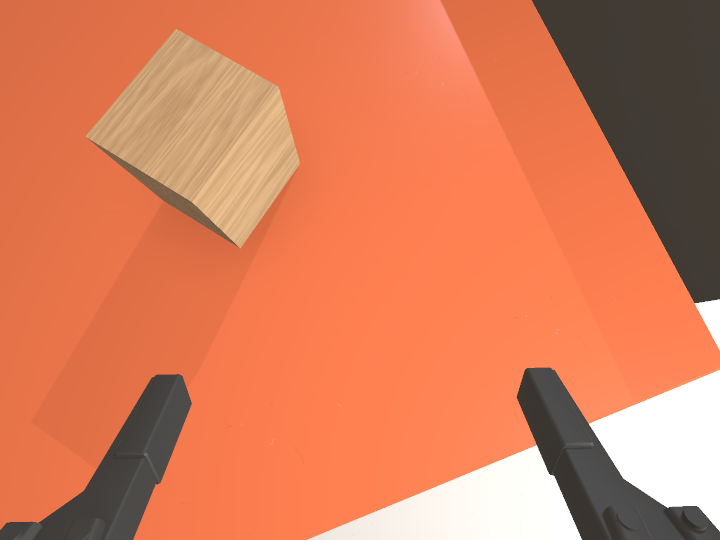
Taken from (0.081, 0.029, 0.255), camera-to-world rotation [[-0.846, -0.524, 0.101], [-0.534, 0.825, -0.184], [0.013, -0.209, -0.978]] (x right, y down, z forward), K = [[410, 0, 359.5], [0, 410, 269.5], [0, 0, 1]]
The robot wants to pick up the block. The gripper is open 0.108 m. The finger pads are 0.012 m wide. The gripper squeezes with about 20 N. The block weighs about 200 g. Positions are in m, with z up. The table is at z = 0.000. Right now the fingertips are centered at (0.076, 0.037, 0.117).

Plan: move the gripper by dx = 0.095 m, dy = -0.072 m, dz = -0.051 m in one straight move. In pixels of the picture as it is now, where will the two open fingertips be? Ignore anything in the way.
(163, 149) and (379, 147)

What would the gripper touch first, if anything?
The block

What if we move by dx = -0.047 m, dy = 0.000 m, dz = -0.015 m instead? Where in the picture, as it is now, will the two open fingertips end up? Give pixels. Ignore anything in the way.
(312, 459) and (619, 453)

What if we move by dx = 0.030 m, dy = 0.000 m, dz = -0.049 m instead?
(178, 344) and (418, 340)
